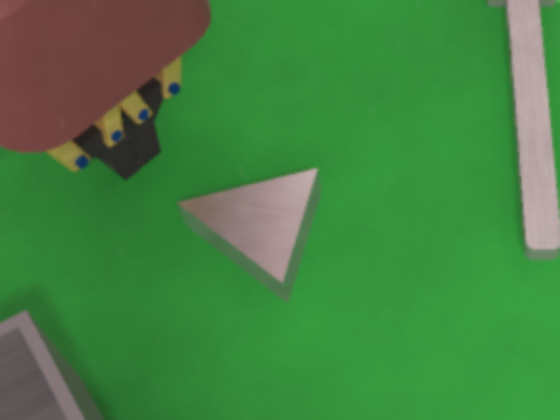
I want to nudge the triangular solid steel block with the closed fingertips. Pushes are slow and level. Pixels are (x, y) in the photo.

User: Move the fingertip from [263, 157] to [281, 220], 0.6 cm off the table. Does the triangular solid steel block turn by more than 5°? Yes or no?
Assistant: Yes
